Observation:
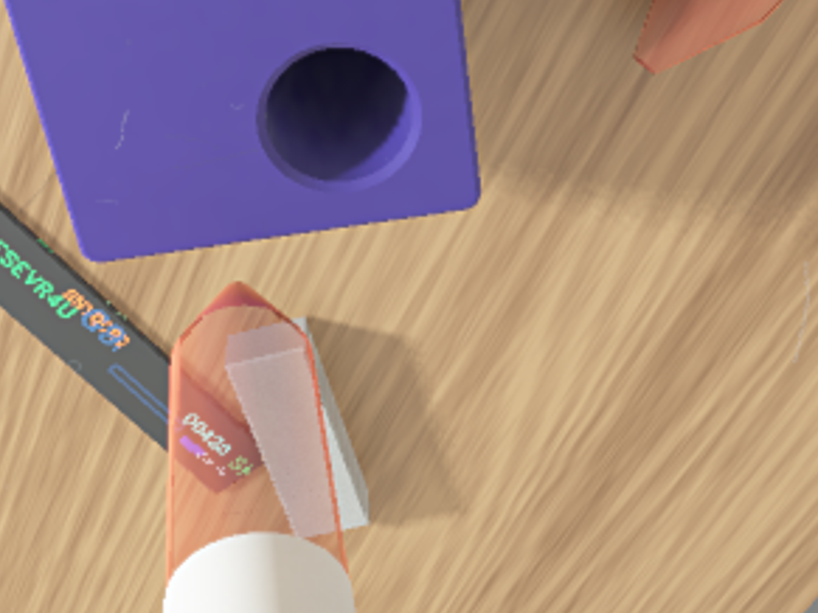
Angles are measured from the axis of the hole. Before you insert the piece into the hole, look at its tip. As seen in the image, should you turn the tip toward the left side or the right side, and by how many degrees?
The right side, 5 degrees
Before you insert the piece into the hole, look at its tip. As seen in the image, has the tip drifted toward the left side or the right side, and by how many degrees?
The left side, 5 degrees
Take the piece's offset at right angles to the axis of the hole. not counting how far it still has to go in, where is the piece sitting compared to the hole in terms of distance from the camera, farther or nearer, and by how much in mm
farther, 30 mm
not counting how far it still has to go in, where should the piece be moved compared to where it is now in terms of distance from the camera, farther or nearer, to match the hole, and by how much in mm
nearer, 30 mm
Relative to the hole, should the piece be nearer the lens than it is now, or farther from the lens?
Nearer
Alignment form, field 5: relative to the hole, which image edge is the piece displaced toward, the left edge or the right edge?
Left edge
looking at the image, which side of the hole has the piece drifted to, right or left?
left
